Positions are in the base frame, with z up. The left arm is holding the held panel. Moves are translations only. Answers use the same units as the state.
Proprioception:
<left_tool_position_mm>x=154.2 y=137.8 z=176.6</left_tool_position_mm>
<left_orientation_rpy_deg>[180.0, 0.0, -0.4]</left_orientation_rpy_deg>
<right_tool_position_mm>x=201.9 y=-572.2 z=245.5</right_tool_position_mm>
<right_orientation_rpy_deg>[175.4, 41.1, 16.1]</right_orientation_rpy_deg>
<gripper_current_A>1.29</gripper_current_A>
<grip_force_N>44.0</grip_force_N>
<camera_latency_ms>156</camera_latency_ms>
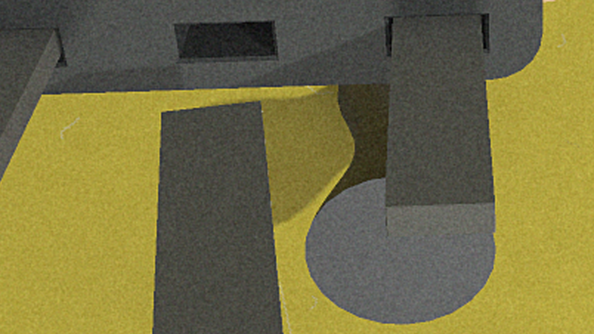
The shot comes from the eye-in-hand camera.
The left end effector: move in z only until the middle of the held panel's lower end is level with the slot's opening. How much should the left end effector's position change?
x=0.0 y=0.0 z=-25.3

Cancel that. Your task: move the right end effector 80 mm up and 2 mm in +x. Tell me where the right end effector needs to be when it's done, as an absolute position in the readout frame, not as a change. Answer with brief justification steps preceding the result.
Now at x=201.9 y=-572.2 z=245.5
Move by x=2.0 y=0.0 z=80.0
x: 201.9 + 2.0 = 203.9
y: -572.2 + 0.0 = -572.2
z: 245.5 + 80.0 = 325.5
Answer: x=203.9 y=-572.2 z=325.5
